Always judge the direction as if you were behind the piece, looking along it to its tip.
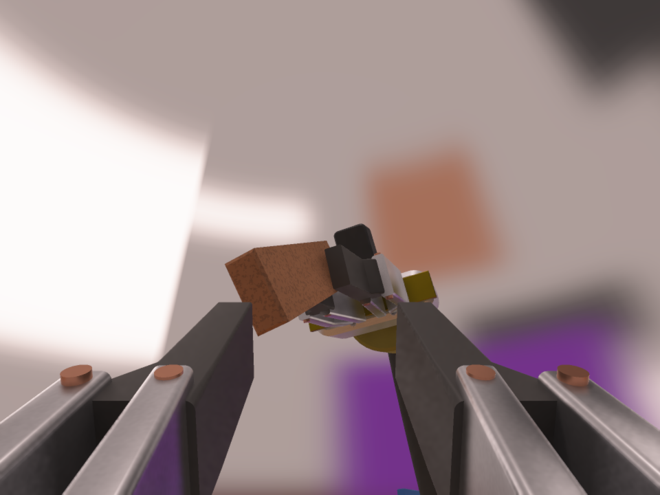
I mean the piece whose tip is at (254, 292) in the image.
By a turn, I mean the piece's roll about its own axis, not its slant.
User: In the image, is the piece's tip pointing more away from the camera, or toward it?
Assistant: toward

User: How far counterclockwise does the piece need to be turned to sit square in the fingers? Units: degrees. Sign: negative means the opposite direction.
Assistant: 9
